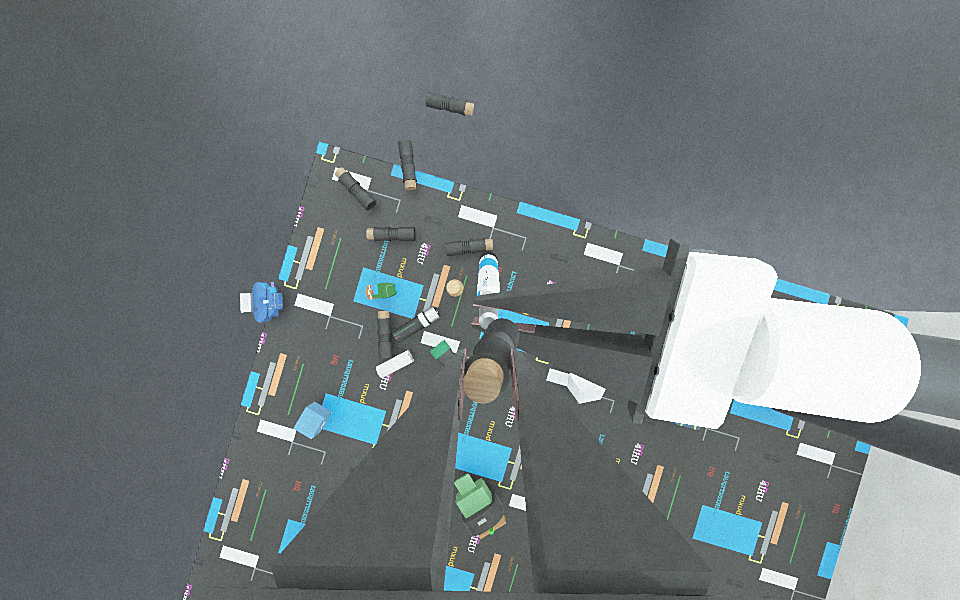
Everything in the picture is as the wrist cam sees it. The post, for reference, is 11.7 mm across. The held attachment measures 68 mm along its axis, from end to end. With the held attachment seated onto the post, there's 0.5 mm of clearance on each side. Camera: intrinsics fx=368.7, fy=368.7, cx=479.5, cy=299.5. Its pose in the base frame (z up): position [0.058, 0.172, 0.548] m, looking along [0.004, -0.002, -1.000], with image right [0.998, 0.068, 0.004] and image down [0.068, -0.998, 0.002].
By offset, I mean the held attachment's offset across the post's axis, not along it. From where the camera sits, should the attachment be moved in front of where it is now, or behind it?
in front
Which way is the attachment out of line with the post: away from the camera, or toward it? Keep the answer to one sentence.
It is out of line away from the camera.
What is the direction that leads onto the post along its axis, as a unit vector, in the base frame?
[0.00, 0.36, -0.93]
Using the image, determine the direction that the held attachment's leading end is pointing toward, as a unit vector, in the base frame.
[0.18, 0.23, -0.96]
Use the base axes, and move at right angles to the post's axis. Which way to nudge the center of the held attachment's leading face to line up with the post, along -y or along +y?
+y
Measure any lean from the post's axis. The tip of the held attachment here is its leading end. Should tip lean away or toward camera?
toward
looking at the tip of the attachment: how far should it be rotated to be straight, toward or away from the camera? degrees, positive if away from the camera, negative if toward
-9°
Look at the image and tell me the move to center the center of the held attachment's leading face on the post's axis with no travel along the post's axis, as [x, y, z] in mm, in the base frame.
[-8.6, 3.9, 1.5]
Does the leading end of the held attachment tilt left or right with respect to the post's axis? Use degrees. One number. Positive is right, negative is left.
9
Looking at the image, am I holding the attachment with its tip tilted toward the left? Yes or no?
No
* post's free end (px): (488, 322)
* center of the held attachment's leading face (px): (502, 334)
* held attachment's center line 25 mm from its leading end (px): (496, 349)
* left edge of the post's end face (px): (482, 322)
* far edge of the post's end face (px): (488, 328)
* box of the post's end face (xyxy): [482, 316, 495, 328]
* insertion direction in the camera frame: [0.02, -0.36, 0.93]
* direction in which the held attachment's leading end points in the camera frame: [0.19, -0.22, 0.96]
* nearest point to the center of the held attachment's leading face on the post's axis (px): (488, 326)
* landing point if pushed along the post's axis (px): (502, 330)
